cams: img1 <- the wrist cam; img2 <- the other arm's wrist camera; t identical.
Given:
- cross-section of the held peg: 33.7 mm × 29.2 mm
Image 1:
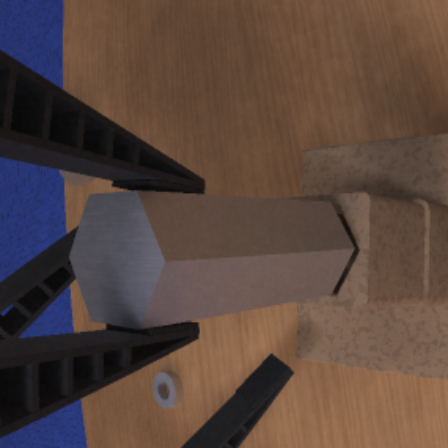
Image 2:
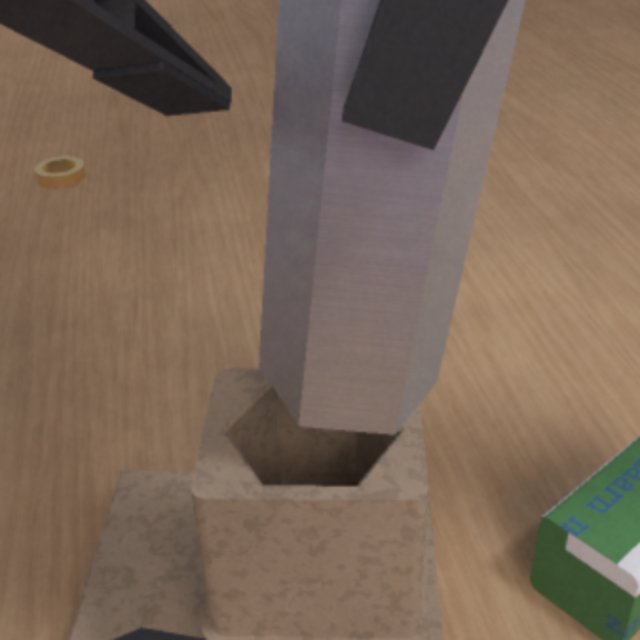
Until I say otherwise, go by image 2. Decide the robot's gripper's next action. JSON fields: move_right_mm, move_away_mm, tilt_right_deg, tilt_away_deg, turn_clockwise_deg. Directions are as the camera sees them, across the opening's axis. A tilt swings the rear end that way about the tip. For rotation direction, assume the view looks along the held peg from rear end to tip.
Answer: {"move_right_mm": -7.0, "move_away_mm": 0.2, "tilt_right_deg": -6, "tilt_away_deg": 4, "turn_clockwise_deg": 0}
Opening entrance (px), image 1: (316, 249)
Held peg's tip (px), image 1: (308, 248)
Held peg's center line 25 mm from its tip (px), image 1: (262, 250)
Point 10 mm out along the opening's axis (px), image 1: (298, 248)
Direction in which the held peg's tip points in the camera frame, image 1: [0.59, 0.01, 0.81]
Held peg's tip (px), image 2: (348, 374)
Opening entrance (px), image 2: (312, 428)
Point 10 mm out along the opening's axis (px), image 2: (311, 388)
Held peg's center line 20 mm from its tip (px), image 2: (360, 289)
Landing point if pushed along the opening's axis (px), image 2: (348, 428)
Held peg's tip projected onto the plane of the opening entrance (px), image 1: (333, 249)
